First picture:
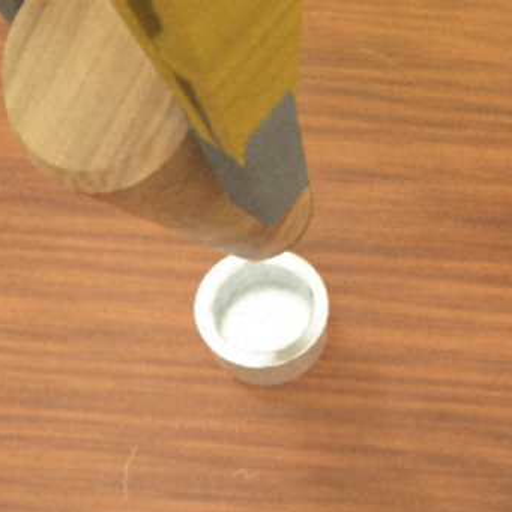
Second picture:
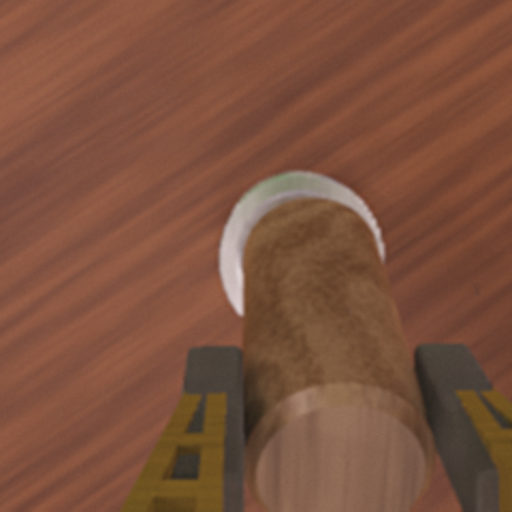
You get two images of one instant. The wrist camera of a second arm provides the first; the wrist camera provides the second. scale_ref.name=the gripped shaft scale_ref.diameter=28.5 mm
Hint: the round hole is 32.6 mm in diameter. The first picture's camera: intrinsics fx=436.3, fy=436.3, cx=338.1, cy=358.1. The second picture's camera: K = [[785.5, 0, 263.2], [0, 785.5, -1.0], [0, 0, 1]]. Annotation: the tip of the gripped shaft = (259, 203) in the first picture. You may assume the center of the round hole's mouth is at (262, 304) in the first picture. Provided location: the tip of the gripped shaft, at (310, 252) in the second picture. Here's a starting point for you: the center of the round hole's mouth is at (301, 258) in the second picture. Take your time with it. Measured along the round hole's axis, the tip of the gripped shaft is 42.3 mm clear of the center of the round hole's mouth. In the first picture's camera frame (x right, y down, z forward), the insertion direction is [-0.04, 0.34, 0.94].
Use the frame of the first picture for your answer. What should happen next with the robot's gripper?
Tilt the gripped shaft's back end 19 deg right and 19 deg to the far side, pivoting on its tip. Shift the gripped shaft 5.6 mm left and 4.2 mm to the near side. Then push it straight in.
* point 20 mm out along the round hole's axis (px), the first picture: (253, 271)
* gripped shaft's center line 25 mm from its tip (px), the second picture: (321, 333)
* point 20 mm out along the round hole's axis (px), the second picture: (304, 270)
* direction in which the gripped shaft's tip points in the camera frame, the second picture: [-0.03, -0.28, 0.96]
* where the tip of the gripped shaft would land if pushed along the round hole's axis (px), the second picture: (302, 230)
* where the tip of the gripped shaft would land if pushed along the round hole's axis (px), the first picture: (276, 289)
